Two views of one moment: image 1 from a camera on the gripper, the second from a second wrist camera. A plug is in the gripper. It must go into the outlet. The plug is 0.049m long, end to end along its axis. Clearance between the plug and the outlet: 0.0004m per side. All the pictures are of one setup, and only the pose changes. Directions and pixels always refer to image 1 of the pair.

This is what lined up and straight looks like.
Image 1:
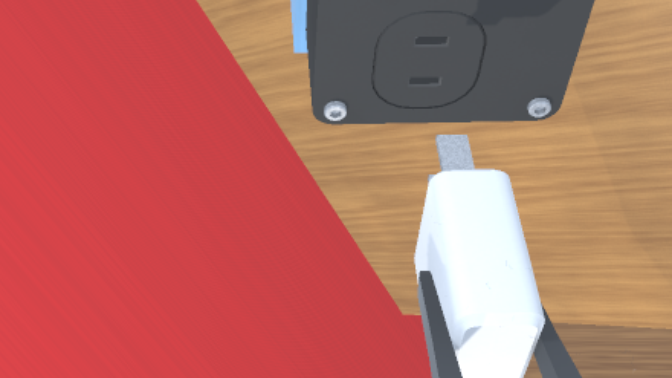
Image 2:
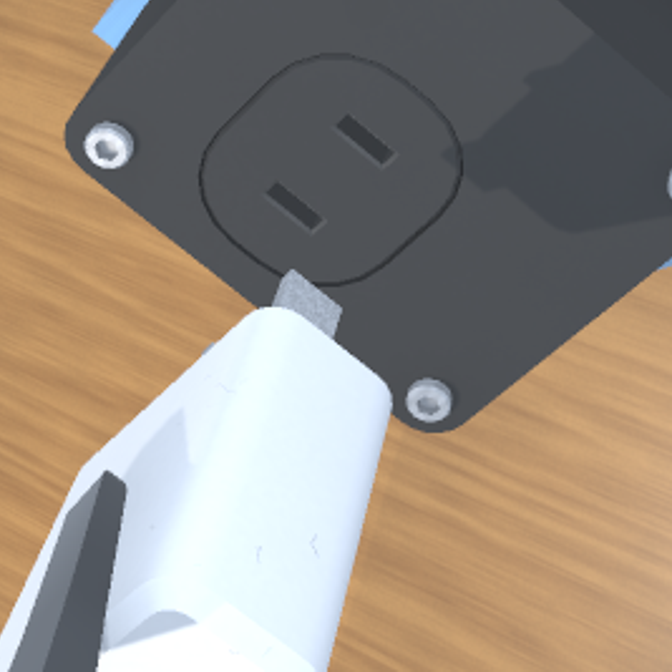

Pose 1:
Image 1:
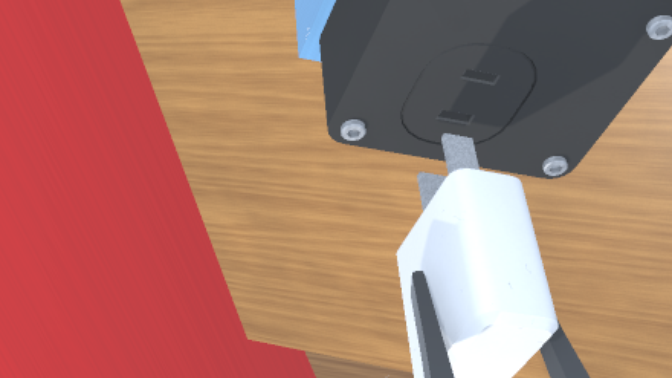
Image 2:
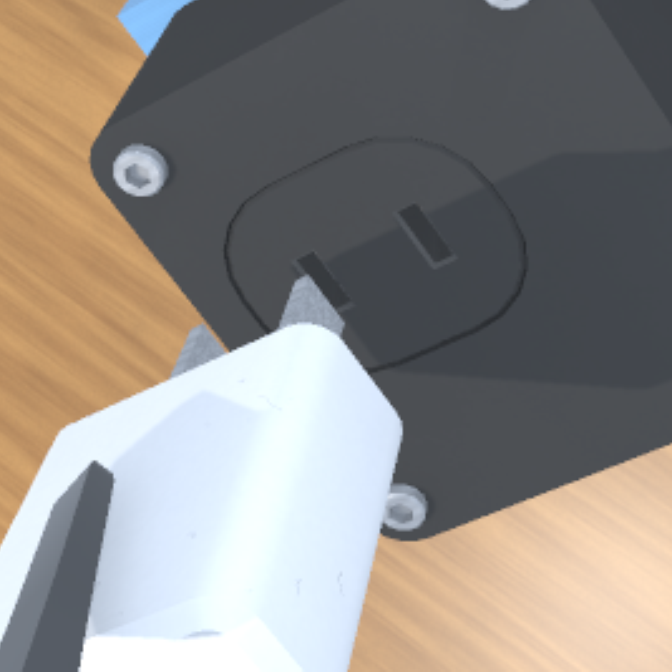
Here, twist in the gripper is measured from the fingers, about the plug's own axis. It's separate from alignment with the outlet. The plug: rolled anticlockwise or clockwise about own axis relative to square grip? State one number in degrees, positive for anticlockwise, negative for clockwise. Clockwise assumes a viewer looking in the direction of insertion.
-16
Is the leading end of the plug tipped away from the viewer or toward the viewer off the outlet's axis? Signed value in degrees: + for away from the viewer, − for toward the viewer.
0
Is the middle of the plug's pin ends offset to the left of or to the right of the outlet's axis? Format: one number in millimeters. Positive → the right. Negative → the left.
-7.3
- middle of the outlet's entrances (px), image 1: [467, 97]

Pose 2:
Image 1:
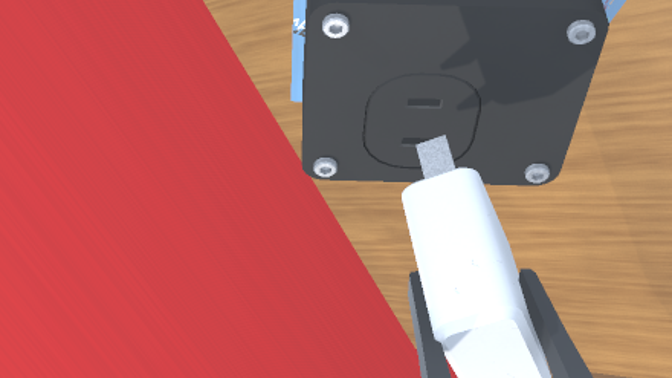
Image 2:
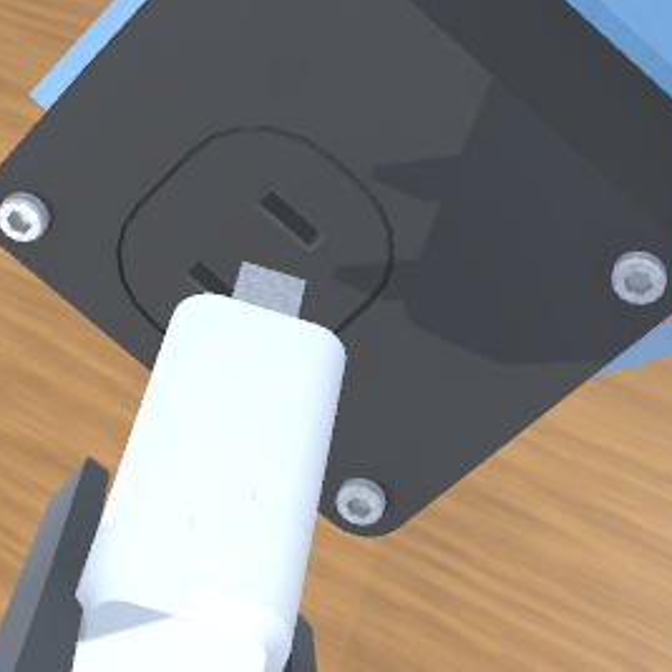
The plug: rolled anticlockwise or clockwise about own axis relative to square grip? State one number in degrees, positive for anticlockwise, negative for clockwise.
+23
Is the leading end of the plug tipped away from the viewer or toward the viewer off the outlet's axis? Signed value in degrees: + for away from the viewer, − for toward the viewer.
0
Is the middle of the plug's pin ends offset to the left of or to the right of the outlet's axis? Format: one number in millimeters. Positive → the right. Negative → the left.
+3.2
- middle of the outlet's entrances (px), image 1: [420, 123]
